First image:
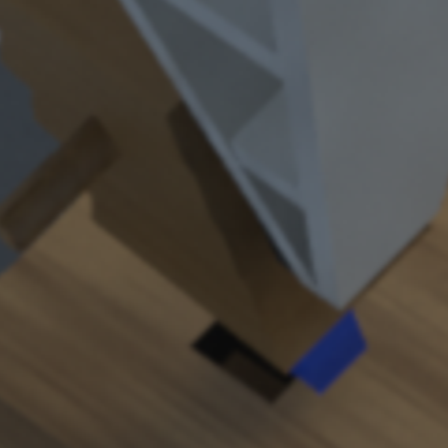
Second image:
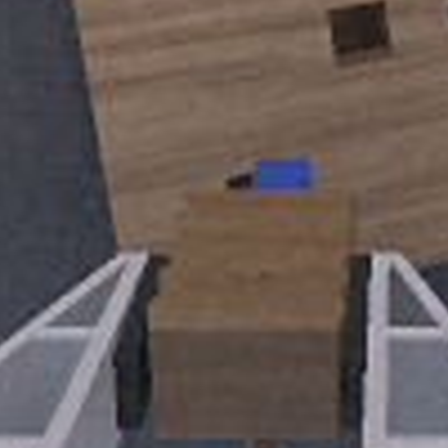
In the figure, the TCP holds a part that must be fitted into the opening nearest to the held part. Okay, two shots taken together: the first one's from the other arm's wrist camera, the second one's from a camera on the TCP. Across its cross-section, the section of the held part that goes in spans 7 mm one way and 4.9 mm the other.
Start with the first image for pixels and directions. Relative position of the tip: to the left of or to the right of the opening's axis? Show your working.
Tip at [313, 348], opening at [255, 349]
Gap along the axis ≈ 1.3 mm
Pushed straight in, it lands at [312, 358]
Its miss has a component of 57.6 px to the right
Scale that way ≈ 13.44 px/mm
Offset = 57.6 / 13.44 = 4.3 mm
Answer: right
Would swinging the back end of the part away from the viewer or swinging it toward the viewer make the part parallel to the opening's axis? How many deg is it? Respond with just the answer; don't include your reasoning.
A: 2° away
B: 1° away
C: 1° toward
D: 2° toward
A
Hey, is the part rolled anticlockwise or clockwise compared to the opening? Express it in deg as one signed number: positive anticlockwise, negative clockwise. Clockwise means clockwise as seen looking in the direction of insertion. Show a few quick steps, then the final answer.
Across its tip, its midline runs from [289, 372] to [336, 325]
Matched to the opening, that would run from [293, 374] to [332, 323]
So it's rolled about 8° clockwise
Answer: -8
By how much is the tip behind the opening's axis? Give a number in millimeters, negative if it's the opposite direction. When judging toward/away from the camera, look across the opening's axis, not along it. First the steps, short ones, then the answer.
The first image: tip at [313, 348], opening at [255, 349]
The second image: tip at [284, 174], opening at [258, 193]
Let g be the gap along the axis, d the offset away from the first image's camera, and s the offset to the right in the first image
s ≈ 4.3 mm
In the first image it looks 0.3 mm out along the axis: 0.54 g + 0.84 d - 0.02 s = 0.3
In the second image it looks -1.3 mm out along the axis: 0.3 g - 0.83 d - 0.47 s = -1.3
Solving: g = 1.3 mm, d = -0.4 mm
Answer: -0.4
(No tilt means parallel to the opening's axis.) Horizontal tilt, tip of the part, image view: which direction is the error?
Right
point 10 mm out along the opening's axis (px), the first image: [259, 271]
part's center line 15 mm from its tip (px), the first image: [260, 232]
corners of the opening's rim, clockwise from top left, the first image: [238, 294], [321, 351], [272, 404], [188, 346]
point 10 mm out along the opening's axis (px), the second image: [264, 217]
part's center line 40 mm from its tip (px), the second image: [247, 374]
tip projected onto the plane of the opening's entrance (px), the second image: [283, 172]
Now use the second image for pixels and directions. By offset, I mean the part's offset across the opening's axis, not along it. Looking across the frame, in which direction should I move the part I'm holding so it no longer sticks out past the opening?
To the left.
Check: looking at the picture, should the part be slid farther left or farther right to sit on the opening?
Farther left
